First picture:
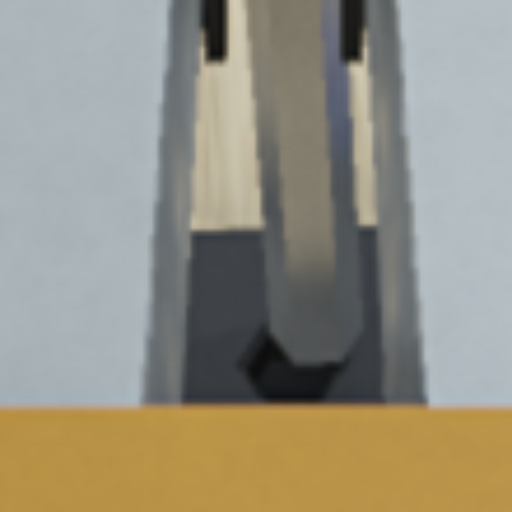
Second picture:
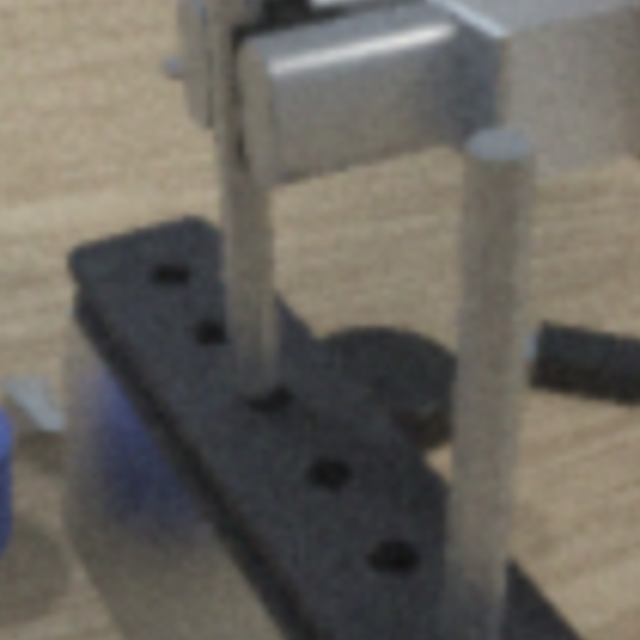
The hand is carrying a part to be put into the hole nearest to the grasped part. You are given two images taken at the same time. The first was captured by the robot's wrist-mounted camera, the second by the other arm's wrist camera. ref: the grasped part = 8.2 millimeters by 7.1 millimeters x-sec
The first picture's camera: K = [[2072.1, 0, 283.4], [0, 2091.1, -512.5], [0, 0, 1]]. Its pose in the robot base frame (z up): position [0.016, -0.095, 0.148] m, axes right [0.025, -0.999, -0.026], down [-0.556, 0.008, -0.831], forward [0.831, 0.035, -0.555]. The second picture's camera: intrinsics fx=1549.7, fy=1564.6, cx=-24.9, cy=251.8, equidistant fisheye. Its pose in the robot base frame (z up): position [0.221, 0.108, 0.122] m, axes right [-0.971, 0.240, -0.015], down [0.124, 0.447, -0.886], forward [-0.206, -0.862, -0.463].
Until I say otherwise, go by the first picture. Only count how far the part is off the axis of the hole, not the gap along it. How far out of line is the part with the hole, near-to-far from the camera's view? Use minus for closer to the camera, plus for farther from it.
+1.7 mm

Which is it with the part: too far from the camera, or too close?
Too far from the camera, 1.7 mm.

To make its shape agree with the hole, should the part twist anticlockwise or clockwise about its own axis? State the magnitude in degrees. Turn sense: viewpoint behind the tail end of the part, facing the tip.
0°

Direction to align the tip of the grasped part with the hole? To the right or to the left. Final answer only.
left

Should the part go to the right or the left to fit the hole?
It should go to the left.

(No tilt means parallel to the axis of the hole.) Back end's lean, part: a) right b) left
b
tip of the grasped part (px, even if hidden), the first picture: [317, 334]
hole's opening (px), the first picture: [292, 362]
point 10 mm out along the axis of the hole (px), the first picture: [290, 279]
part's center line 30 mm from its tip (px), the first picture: [300, 68]
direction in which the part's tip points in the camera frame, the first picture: [0.05, 0.90, 0.44]
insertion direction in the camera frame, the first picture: [0.03, 0.89, 0.45]
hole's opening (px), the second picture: [269, 396]
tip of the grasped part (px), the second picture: [253, 385]
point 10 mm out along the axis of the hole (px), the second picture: [267, 345]
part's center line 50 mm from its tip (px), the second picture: [240, 113]
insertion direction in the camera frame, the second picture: [0.13, 0.86, 0.49]
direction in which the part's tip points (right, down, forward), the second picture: [0.13, 0.85, 0.51]
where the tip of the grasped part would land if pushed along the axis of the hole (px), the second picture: [254, 392]
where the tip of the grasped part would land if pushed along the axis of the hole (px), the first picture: [317, 345]

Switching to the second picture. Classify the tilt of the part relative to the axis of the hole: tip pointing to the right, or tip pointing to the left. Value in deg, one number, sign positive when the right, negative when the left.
0

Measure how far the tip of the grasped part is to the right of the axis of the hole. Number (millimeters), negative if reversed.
-2.5

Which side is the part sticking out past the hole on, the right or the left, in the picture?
left
